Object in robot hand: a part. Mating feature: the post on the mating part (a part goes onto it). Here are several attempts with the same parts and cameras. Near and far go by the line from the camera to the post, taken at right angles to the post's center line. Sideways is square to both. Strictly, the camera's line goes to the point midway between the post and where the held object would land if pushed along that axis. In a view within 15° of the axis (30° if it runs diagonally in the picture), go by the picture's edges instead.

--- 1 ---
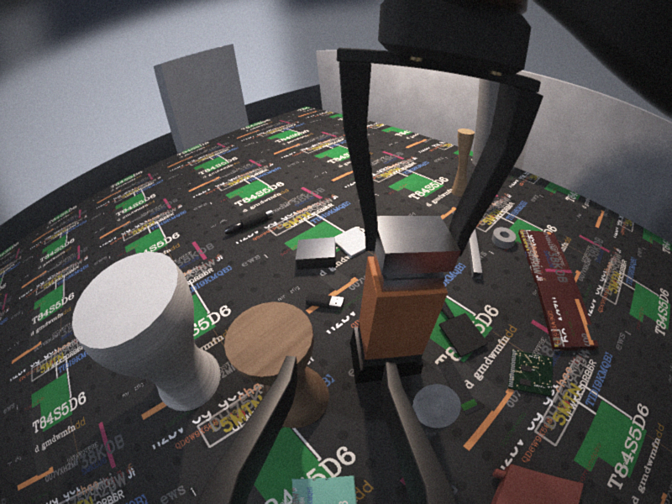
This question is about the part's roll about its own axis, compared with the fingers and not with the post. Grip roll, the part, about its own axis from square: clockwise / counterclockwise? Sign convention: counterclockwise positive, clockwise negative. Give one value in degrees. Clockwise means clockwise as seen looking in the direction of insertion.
+7.9
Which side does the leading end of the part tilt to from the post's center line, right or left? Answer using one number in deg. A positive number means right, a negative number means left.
0.0
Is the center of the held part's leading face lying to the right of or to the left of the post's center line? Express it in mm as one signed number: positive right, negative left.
-0.2
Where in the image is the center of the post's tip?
(409, 262)
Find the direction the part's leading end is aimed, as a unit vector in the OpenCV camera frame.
[-0.04, 0.78, 0.63]

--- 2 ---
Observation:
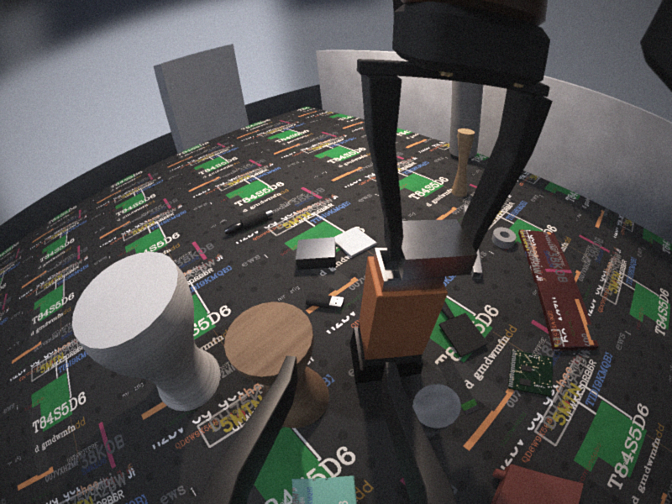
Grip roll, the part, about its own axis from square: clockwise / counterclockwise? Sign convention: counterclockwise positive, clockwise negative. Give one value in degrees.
0.0
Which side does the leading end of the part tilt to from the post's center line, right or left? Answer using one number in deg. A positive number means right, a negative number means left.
+1.1
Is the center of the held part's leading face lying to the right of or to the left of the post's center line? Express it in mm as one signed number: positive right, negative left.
+10.9
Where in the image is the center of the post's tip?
(409, 262)
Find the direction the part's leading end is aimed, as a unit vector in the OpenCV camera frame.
[-0.01, 0.76, 0.65]

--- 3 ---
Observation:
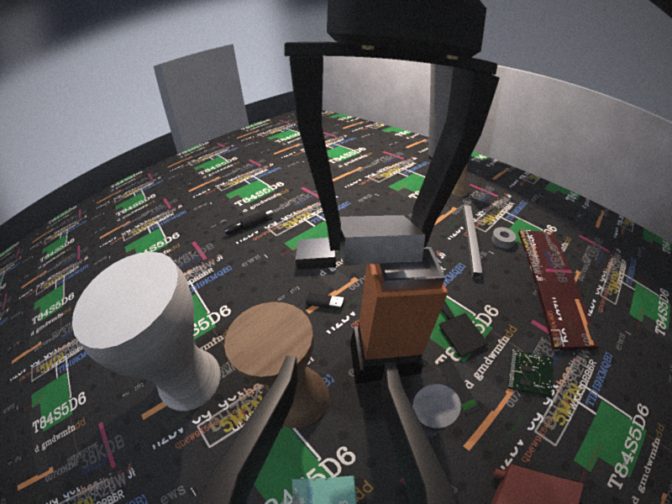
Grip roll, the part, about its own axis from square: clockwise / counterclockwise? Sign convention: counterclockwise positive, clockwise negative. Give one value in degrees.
+2.8
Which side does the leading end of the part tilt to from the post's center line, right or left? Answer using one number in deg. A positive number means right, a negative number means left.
+5.1
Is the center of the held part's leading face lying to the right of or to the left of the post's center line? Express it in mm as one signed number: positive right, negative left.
-21.0
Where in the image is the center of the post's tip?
(409, 262)
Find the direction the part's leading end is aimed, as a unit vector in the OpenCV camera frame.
[-0.02, 0.92, 0.39]

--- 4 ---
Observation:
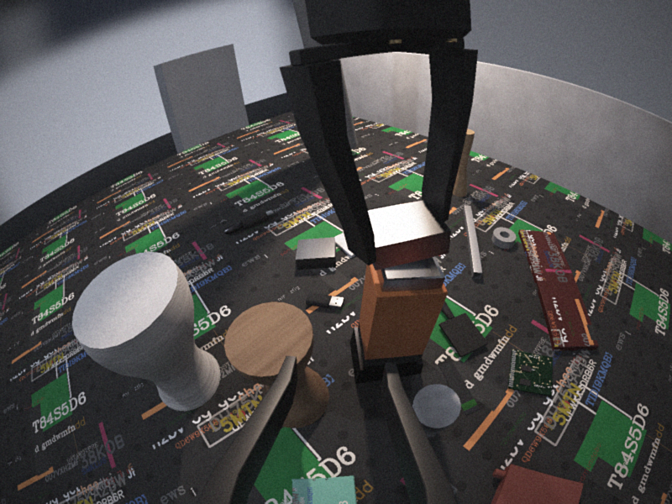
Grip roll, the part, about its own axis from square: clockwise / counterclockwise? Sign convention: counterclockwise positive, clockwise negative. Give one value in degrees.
-23.5
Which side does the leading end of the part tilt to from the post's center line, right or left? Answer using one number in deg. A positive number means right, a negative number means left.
+8.9
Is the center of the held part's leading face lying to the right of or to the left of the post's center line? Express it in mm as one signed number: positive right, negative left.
-6.5
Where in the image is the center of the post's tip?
(409, 262)
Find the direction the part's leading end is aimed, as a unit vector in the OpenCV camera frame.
[0.12, 0.79, 0.61]

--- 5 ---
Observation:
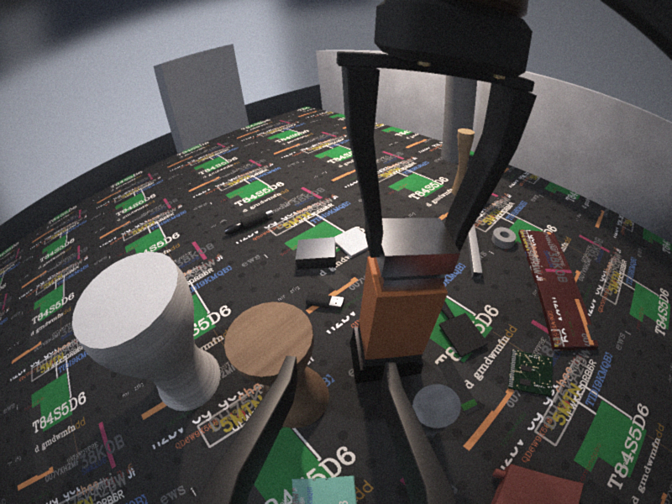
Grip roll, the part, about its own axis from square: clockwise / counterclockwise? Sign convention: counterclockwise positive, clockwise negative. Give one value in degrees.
0.0
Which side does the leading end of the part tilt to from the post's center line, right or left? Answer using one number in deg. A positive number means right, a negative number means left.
0.0
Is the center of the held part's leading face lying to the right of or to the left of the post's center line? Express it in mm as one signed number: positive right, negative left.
0.0
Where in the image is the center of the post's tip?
(409, 262)
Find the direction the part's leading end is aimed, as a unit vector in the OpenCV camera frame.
[-0.04, 0.78, 0.63]

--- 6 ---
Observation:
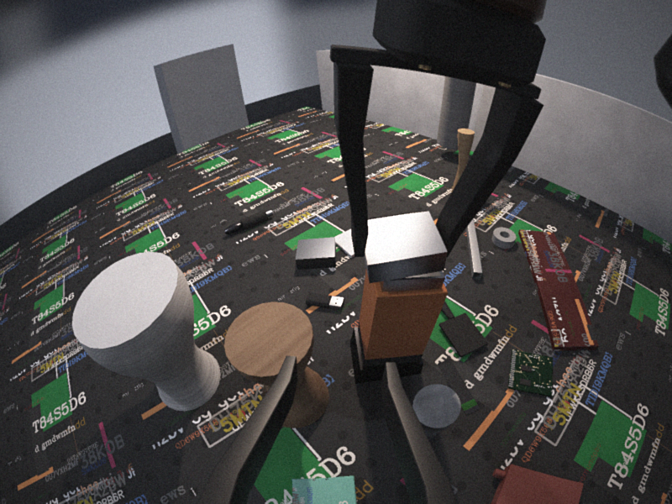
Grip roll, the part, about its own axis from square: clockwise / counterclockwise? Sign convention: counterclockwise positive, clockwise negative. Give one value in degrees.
+0.6
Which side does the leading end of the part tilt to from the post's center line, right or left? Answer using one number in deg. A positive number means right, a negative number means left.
+7.3
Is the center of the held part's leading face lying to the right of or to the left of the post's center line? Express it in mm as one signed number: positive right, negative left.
-6.2
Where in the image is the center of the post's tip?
(409, 262)
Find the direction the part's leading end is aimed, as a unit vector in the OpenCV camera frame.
[0.13, 0.70, 0.70]

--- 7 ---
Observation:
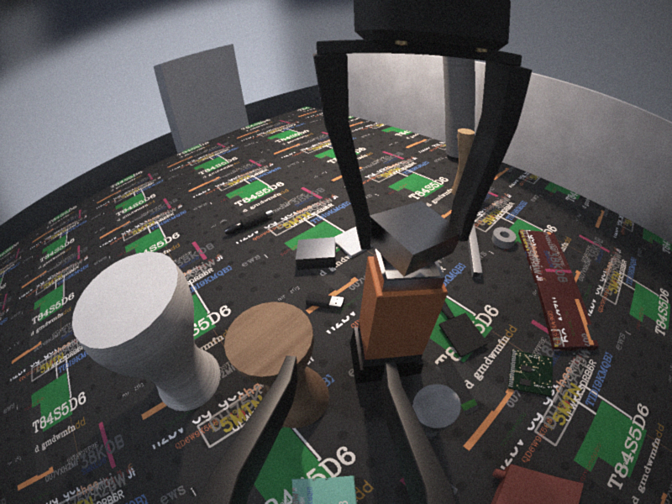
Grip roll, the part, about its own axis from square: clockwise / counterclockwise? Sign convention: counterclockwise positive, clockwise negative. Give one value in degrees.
+29.6
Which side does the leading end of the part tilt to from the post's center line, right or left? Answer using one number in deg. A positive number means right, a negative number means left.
-6.9
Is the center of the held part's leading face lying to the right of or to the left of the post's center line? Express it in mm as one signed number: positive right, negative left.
-2.0
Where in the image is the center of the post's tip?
(409, 262)
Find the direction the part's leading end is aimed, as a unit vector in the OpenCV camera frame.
[-0.15, 0.75, 0.64]

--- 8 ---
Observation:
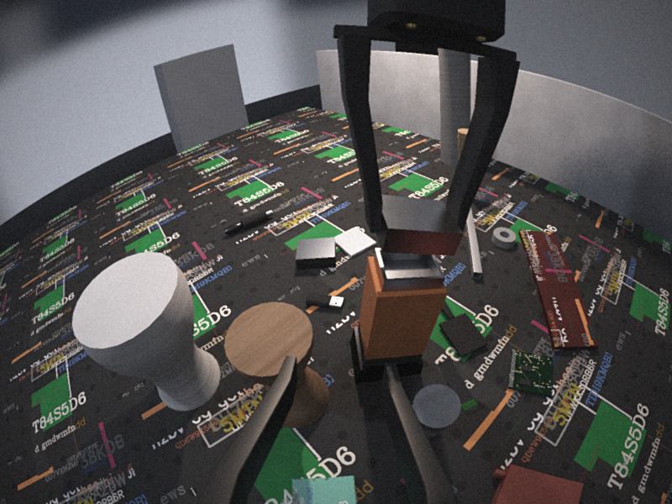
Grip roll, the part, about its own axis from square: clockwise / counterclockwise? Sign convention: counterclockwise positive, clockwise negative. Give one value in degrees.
0.0
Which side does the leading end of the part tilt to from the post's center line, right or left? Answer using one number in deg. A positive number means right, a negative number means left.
-4.9
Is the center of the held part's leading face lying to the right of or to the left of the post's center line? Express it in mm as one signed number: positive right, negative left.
-2.5
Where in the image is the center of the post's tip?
(409, 262)
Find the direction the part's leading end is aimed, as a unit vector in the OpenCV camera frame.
[-0.13, 0.78, 0.61]
